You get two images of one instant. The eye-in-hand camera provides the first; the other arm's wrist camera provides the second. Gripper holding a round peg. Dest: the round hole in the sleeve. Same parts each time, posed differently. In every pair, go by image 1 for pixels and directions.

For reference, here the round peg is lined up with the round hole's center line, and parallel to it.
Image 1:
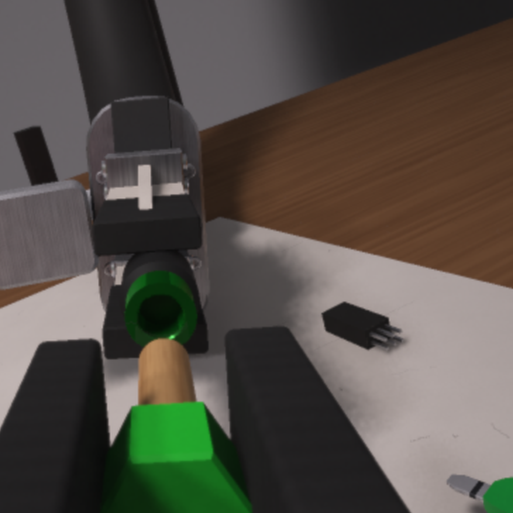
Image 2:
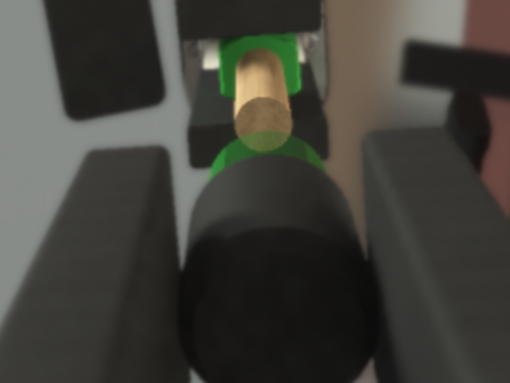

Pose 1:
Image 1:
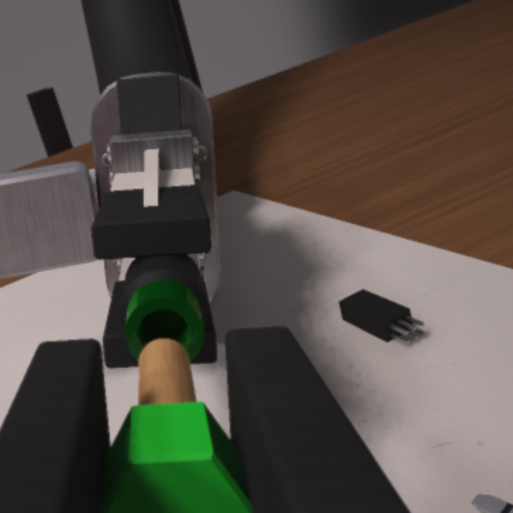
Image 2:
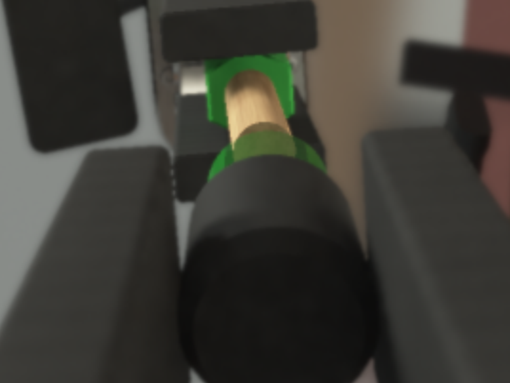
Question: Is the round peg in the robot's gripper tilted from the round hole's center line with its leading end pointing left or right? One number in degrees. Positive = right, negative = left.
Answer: -1.5
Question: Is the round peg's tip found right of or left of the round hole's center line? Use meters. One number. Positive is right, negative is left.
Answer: -0.0001
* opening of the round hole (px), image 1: (164, 334)
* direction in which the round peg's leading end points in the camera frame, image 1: [0.04, -0.18, 0.98]

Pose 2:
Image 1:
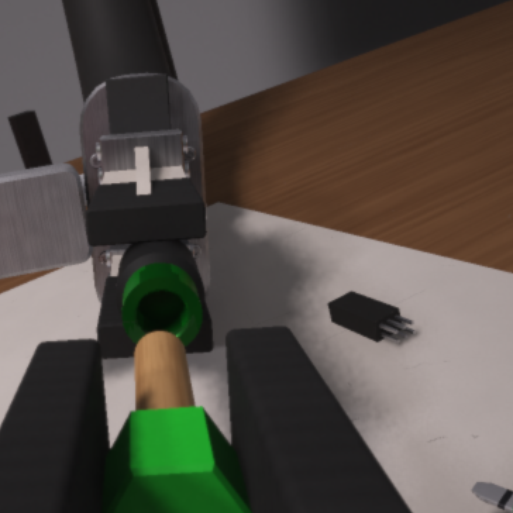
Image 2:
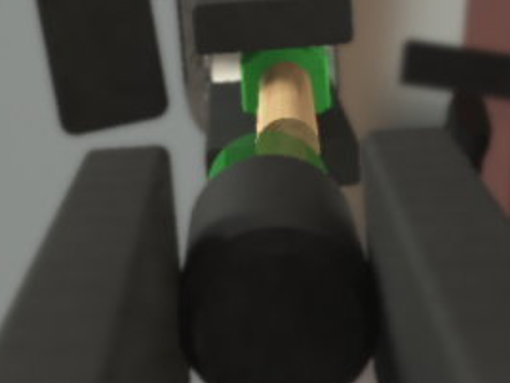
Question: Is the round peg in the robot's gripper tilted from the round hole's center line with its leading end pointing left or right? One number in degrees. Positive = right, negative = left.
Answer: -0.5
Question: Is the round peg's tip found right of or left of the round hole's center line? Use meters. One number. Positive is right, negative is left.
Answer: -0.0009
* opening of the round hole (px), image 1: (162, 315)
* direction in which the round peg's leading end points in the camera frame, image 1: [0.02, -0.24, 0.97]
